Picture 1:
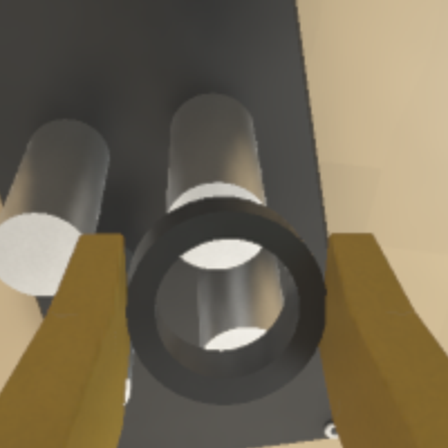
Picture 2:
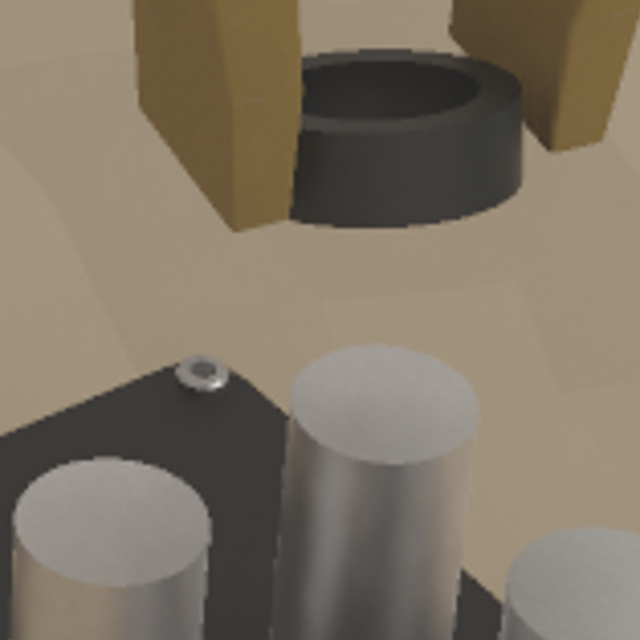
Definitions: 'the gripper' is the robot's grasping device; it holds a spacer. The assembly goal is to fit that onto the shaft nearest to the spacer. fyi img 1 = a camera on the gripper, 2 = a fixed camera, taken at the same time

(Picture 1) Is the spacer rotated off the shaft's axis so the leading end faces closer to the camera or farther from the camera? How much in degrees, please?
Farther, 19°

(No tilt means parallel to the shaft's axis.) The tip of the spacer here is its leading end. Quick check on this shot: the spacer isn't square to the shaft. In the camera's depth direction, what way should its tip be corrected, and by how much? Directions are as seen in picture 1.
Toward the camera, 19°

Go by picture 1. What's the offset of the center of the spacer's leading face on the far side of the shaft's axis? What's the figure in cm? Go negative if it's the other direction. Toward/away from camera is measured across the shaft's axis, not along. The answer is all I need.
-0.53

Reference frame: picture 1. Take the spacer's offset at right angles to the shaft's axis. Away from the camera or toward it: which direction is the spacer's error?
Toward the camera.

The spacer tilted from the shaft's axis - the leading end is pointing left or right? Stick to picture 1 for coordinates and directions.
Left

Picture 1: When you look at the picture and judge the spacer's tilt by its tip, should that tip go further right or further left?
The tip should go further right.
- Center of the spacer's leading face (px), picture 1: (220, 286)
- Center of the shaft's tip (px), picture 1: (217, 227)
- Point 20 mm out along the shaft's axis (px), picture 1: (220, 297)
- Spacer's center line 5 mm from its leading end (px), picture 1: (224, 298)
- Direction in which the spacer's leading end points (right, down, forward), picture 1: [-0.06, -0.15, 0.99]
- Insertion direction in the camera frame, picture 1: [0.00, -0.46, 0.89]
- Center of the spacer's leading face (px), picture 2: (377, 183)
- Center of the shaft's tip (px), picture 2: (384, 403)
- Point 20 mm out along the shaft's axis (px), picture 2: (401, 244)
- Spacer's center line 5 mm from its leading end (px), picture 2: (376, 135)
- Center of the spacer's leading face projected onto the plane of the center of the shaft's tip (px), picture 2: (358, 373)
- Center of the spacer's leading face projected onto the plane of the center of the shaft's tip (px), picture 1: (216, 203)
